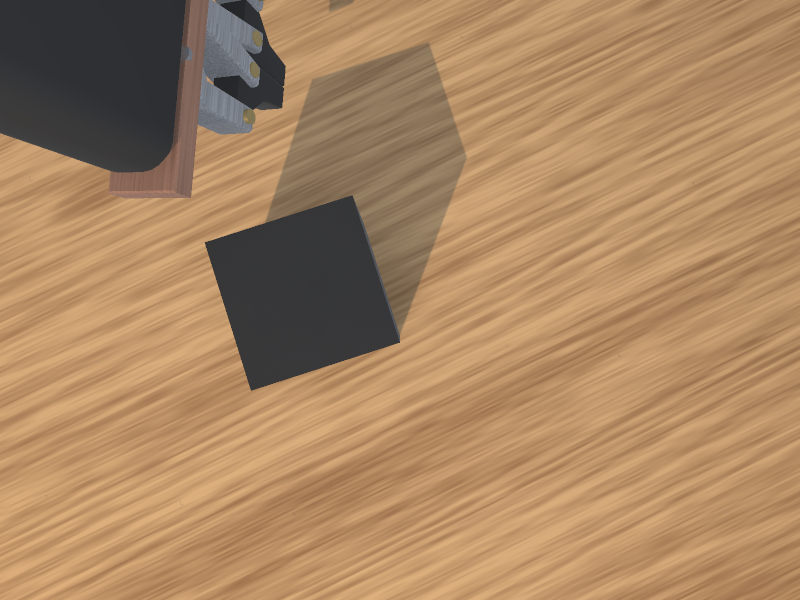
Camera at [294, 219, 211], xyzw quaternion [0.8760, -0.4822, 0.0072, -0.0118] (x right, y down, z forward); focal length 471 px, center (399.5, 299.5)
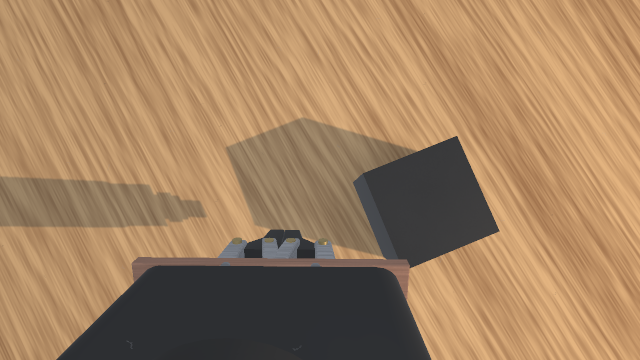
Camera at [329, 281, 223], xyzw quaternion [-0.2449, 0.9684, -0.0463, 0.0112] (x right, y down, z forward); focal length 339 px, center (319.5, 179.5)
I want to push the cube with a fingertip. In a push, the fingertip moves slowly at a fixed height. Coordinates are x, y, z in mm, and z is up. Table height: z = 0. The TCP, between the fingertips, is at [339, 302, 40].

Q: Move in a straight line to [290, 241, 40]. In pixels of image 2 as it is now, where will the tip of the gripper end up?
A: [418, 181]

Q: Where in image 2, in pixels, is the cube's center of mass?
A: [416, 203]

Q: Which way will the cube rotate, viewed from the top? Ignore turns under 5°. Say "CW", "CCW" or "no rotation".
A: CW

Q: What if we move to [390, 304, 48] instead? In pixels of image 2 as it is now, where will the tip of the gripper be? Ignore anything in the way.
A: [195, 194]

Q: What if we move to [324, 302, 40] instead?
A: [310, 252]

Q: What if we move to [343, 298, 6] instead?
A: [288, 225]

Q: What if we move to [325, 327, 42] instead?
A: [284, 293]

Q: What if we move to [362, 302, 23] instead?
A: [253, 216]

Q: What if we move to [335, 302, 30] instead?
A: [293, 240]

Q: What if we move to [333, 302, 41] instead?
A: [294, 243]

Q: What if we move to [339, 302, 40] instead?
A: [285, 237]
